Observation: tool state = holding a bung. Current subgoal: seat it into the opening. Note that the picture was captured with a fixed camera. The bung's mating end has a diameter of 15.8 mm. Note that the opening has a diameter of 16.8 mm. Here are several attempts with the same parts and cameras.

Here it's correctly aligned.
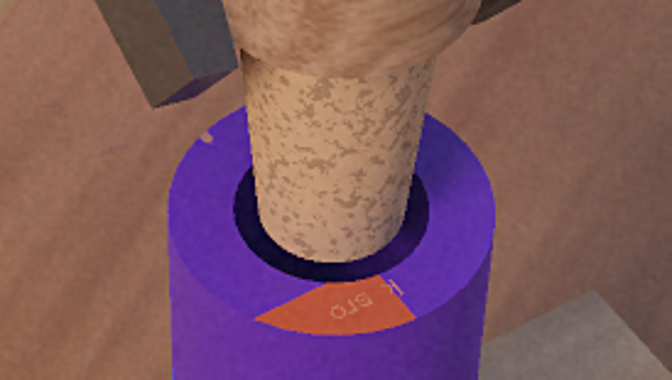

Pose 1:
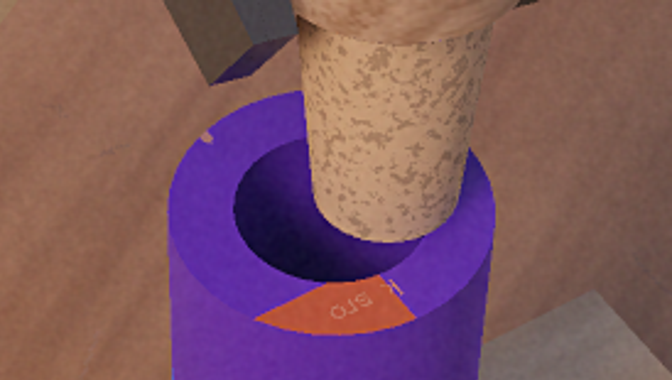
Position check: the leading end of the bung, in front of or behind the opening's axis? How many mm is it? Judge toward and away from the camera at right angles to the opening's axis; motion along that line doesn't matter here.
Behind, 2.1 mm

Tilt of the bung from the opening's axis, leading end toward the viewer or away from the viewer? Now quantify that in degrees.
Toward, 2.5°

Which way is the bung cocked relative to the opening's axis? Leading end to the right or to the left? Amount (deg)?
Right, 0.6°

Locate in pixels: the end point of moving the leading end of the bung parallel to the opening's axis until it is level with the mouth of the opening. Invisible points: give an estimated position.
(385,192)

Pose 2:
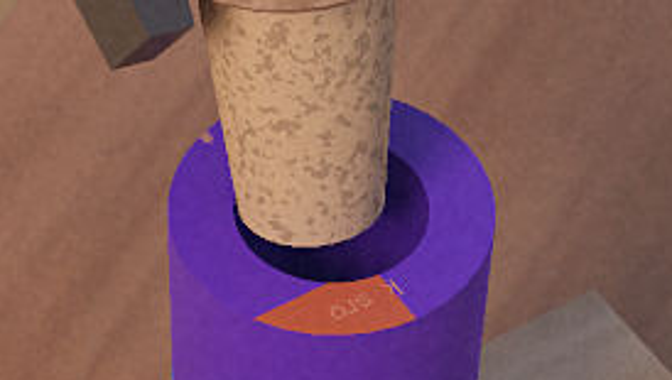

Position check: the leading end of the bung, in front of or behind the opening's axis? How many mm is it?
In front, 0.5 mm

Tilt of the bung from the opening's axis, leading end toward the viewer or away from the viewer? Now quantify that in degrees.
Toward, 10.2°

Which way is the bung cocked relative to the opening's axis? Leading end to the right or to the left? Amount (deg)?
Right, 4.5°

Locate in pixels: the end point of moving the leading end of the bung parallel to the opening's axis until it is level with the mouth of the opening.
(310,211)

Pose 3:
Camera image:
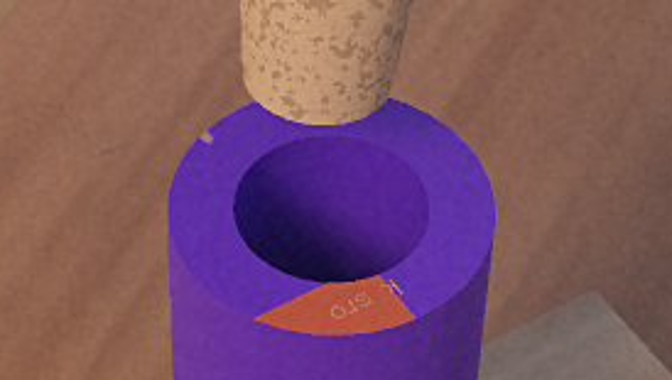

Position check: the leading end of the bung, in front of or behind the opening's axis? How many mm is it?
Behind, 4.2 mm

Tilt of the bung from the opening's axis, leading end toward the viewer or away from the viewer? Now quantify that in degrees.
Toward, 5.9°

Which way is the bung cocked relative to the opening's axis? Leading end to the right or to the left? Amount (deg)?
Left, 3.1°

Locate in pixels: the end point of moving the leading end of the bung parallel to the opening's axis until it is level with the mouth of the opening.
(314,170)

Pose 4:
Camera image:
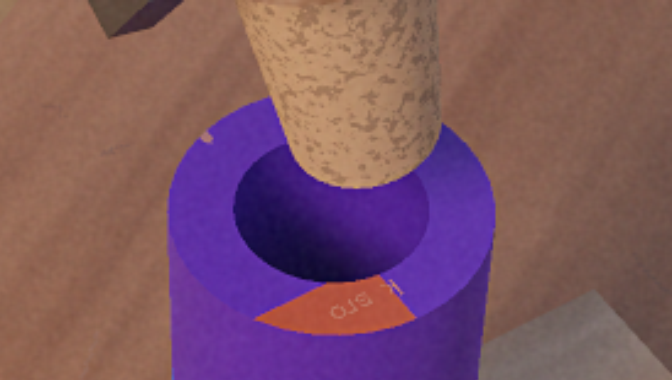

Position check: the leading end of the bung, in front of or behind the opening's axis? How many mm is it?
In front, 2.7 mm

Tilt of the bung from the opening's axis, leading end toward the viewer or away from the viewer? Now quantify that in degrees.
Away, 3.6°

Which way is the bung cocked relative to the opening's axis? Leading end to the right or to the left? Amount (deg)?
Right, 9.5°

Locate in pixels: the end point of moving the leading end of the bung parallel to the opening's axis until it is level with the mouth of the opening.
(359,232)

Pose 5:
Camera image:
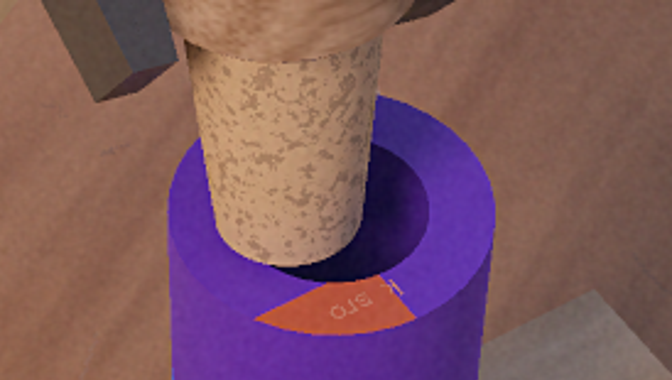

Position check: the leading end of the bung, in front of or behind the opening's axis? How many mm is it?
In front, 1.3 mm

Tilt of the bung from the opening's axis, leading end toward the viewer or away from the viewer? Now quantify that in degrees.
Toward, 3.8°

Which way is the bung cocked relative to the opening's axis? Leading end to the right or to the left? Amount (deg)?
Right, 2.2°

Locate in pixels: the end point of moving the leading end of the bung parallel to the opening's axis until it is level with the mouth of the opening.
(288,218)

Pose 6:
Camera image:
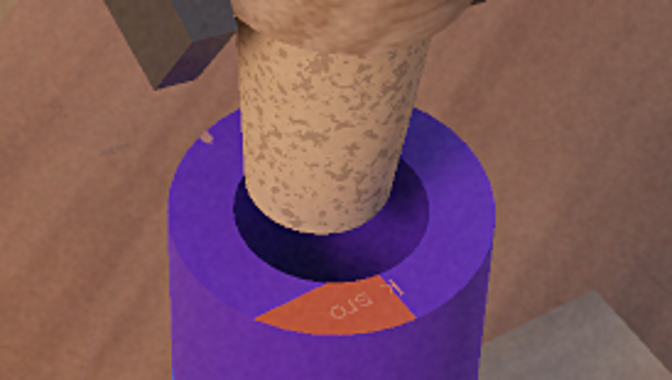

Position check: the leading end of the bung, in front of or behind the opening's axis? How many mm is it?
Behind, 1.2 mm

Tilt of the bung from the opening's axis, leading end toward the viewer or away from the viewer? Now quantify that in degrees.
Away, 1.5°

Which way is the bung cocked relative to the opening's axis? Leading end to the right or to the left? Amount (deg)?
Left, 2.6°

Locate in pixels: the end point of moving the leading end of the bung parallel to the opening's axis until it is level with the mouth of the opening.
(317,197)
